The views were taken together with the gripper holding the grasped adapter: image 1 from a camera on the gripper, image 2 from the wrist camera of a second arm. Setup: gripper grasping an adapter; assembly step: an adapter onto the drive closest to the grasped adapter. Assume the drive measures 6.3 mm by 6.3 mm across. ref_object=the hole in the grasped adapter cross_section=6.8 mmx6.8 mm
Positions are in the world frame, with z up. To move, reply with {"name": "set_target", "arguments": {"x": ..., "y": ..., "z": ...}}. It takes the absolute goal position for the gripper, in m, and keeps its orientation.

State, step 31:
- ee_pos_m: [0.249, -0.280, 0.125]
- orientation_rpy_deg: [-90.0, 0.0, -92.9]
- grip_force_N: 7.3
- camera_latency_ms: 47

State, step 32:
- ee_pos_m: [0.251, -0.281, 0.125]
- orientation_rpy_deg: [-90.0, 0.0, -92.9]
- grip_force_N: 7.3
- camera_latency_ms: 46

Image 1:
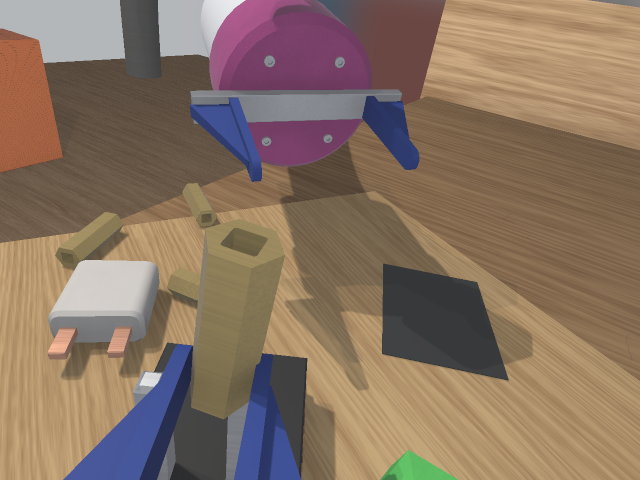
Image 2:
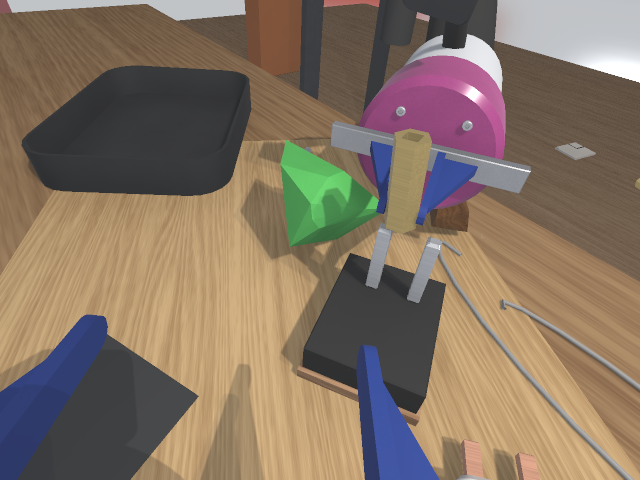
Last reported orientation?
[-90.0, 0.0, -92.9]
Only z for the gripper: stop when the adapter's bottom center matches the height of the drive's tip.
{"name": "set_target", "arguments": {"x": 0.251, "y": -0.281, "z": 0.123}}
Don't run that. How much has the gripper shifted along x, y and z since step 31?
[0.002, -0.001, 0.000]
